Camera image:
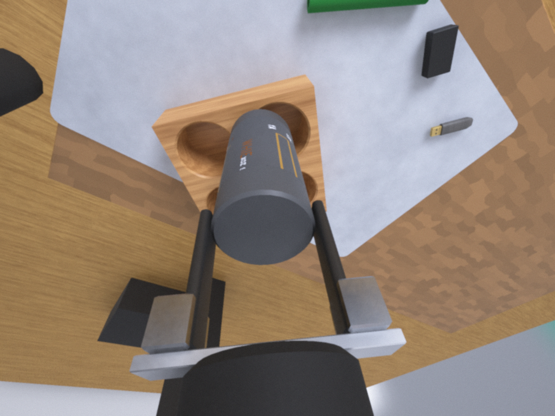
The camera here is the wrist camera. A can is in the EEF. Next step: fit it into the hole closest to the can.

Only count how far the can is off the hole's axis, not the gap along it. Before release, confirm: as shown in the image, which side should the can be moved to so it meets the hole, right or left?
Right

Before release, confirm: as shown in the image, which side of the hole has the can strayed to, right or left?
Left
